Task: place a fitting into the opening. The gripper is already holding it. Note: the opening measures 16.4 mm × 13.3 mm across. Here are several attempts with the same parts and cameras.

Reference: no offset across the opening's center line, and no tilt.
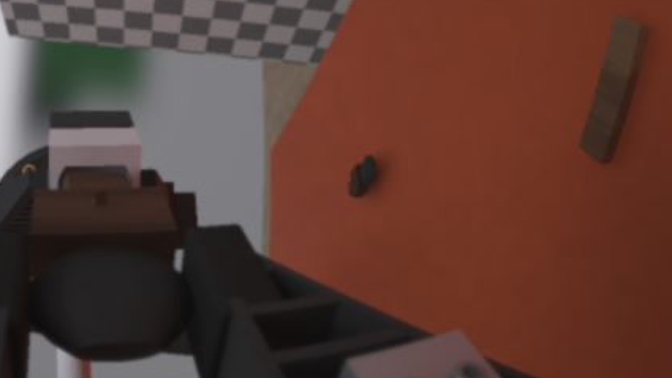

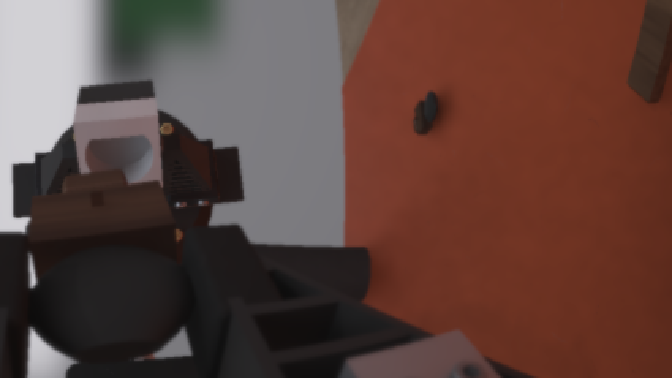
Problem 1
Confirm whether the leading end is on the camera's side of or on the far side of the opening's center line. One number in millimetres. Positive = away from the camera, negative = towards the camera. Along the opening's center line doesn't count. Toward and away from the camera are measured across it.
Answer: 1
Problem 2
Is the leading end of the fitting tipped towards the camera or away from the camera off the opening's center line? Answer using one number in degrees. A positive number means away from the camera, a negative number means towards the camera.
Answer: 6
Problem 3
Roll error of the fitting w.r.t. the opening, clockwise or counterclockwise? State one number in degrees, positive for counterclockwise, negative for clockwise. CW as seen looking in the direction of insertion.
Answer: 0
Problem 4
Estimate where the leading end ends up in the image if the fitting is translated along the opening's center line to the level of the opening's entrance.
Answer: (97, 158)

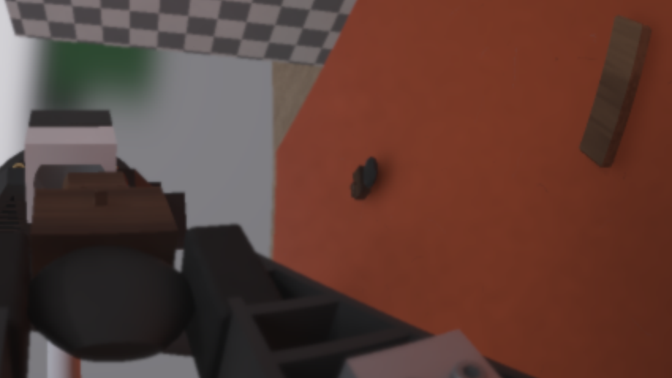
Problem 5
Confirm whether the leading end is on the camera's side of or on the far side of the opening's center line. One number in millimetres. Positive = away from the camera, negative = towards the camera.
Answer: 0
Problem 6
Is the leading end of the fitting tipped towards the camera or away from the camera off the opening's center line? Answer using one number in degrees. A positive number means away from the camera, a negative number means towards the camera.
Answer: 0
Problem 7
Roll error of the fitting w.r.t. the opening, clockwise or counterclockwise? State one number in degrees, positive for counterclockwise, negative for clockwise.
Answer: 0
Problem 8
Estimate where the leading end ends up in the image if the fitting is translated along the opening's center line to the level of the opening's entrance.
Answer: (94, 185)

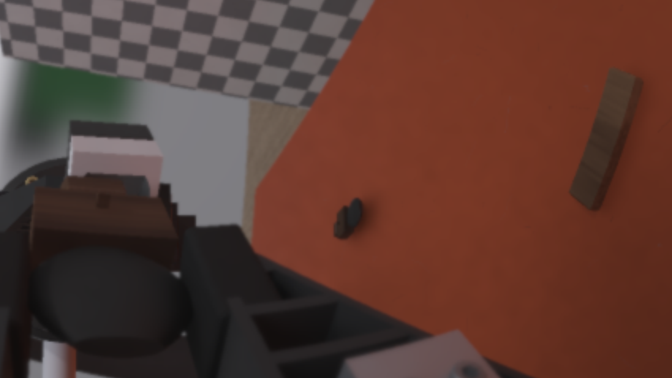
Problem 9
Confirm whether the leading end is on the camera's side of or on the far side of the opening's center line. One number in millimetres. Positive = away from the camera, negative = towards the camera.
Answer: -2
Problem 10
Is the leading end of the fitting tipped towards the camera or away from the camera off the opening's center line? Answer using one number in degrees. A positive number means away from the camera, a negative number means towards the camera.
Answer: 0
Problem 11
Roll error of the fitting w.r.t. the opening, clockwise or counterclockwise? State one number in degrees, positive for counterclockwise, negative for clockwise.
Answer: -3
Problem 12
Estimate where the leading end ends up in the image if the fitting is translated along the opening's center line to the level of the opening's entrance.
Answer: (91, 193)

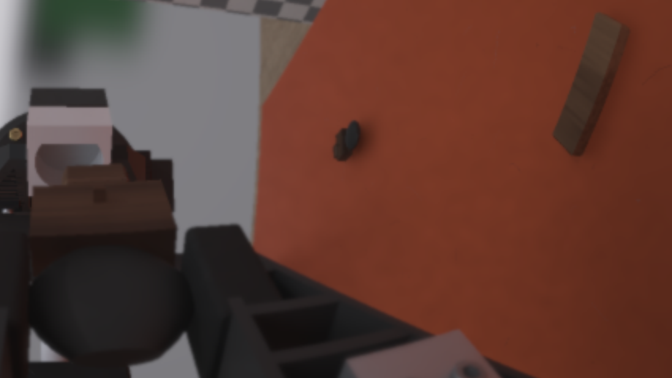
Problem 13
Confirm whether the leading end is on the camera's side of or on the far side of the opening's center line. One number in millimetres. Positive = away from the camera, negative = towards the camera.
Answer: -2
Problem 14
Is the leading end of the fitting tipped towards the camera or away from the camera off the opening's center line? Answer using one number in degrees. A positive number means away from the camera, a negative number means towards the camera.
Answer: 2
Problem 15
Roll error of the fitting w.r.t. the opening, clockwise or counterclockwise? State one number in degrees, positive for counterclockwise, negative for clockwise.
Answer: 3
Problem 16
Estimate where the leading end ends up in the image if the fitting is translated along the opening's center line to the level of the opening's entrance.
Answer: (91, 153)

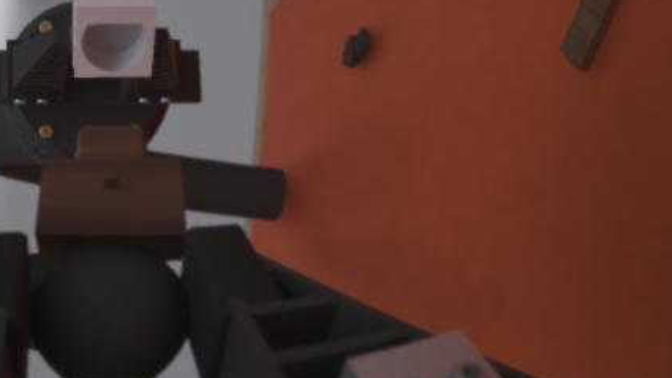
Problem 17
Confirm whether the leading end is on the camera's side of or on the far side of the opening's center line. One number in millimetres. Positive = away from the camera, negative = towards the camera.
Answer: 5
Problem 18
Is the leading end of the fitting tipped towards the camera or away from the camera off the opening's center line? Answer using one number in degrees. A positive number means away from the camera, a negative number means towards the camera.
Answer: -9
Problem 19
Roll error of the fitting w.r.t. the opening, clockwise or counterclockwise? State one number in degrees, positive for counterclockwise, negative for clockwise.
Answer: 3
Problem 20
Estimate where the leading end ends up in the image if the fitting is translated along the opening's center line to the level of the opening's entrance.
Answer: (101, 64)

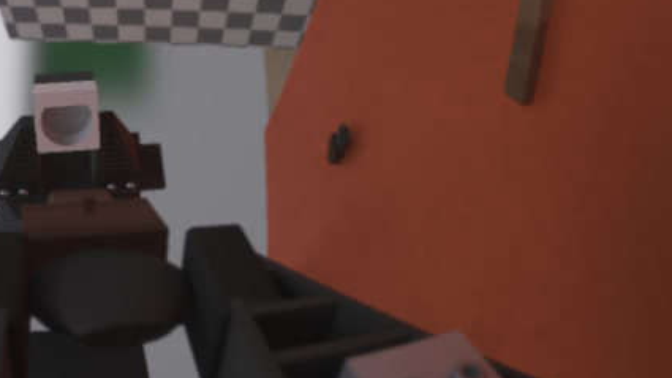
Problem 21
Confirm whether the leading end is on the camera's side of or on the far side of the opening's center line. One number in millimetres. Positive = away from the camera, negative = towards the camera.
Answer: 1
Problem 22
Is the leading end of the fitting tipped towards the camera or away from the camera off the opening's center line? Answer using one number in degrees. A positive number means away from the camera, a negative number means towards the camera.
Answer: 8
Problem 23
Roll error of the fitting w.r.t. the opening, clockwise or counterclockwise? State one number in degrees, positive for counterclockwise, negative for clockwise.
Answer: -3
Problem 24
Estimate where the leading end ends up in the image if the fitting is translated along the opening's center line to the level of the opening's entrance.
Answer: (71, 125)

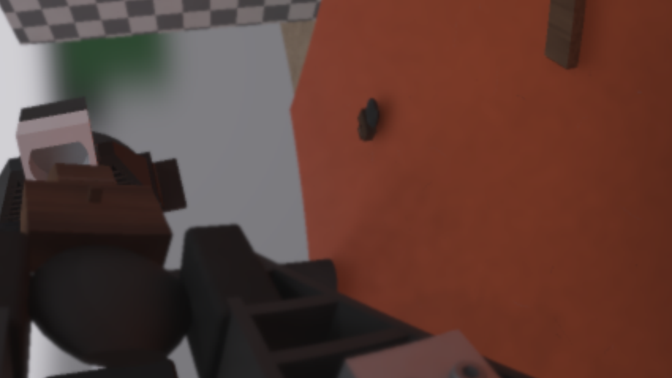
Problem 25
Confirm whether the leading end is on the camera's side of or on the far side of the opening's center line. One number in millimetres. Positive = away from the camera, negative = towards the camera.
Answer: -8
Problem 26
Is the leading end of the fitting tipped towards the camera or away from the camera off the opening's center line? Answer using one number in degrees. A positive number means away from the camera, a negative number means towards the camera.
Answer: -4
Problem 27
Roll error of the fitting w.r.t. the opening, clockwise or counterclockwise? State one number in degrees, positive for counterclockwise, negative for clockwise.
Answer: -18
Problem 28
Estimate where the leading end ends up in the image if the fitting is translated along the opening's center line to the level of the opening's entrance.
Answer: (75, 133)
